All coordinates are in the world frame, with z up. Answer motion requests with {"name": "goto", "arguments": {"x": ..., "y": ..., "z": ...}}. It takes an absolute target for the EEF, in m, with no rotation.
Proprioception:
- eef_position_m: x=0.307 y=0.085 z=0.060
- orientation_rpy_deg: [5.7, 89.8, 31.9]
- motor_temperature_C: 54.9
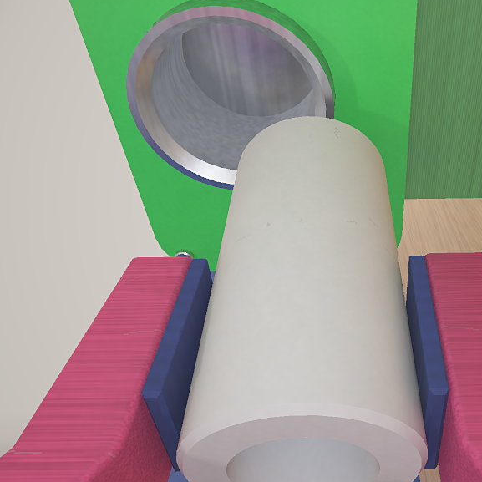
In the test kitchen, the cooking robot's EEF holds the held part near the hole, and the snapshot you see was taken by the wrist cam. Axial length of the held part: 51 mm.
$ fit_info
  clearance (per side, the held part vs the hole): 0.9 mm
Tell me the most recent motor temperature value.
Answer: 54.9 C
